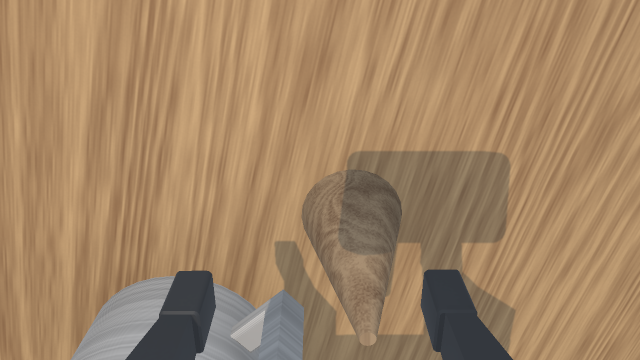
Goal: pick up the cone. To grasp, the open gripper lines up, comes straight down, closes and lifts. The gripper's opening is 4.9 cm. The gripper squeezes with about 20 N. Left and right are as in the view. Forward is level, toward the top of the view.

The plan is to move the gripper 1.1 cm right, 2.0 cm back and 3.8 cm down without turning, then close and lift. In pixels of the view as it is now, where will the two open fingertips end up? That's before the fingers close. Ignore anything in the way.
(277, 266) and (428, 266)

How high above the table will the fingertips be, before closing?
4.2 cm

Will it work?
Yes.
